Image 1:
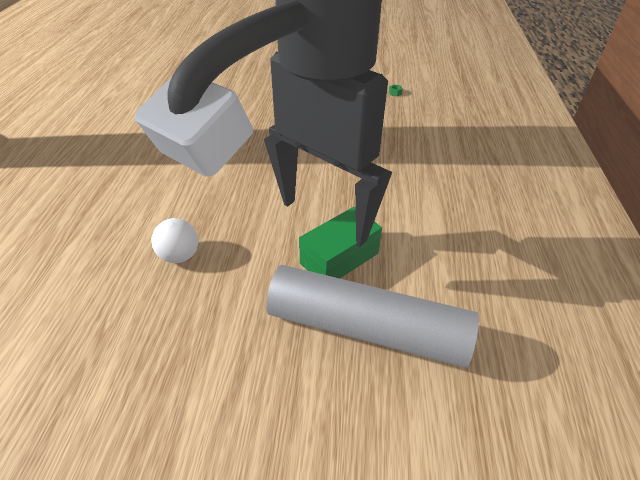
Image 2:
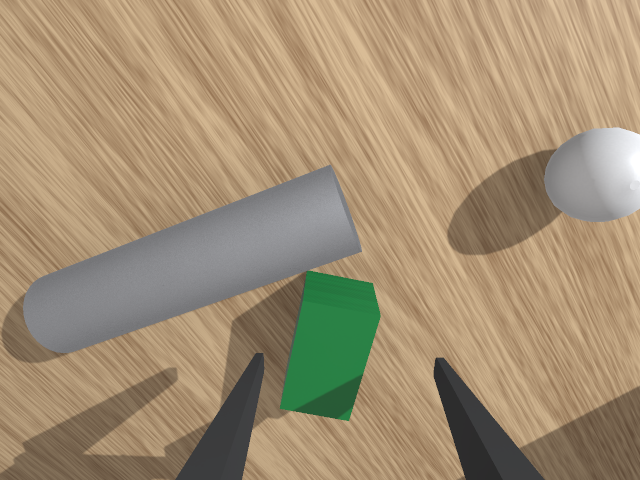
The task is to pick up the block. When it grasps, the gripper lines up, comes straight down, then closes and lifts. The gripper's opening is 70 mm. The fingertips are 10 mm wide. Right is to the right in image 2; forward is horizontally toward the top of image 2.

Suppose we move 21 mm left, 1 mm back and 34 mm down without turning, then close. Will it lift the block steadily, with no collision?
Yes.
